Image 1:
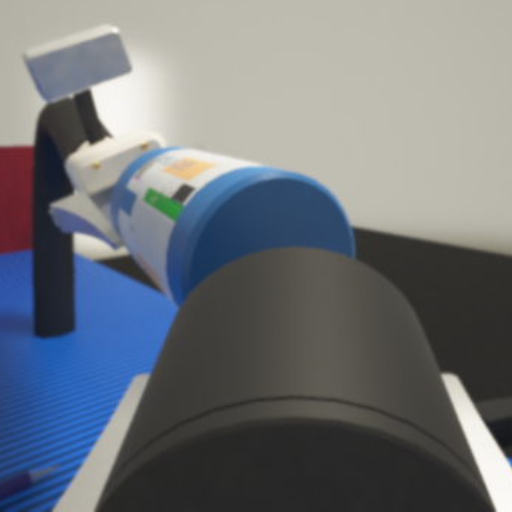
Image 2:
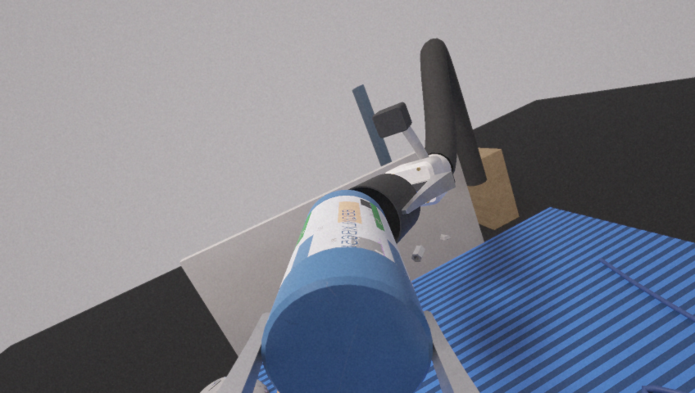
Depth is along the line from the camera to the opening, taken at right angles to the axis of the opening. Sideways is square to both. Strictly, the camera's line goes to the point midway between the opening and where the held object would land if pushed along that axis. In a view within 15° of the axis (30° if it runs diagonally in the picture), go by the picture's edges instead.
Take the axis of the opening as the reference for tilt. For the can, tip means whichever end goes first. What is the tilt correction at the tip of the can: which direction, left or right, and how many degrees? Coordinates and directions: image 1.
Left, 28°
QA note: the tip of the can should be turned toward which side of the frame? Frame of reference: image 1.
Left
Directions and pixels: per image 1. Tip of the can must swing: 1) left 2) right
1
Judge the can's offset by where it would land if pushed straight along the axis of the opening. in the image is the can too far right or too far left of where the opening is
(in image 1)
too far left
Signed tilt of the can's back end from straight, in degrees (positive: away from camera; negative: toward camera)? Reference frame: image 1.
+10°
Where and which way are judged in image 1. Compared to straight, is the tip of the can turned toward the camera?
Yes
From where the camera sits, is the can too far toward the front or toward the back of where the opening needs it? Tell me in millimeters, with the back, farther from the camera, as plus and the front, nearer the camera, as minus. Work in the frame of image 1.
-7.6 mm
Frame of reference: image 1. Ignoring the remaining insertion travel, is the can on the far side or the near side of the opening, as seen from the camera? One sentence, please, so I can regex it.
It is on the near side.
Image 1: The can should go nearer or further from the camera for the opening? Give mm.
Further, 7.6 mm.
